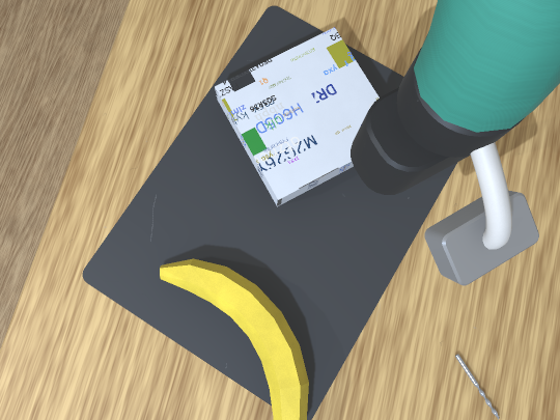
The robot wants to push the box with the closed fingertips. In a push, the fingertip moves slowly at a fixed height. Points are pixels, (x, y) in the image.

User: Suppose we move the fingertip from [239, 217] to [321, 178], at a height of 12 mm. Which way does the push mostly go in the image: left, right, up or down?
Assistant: right

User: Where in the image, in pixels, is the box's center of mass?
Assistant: [306, 115]

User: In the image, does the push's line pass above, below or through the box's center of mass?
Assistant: Below it

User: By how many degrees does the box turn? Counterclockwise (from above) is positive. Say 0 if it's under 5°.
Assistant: 27
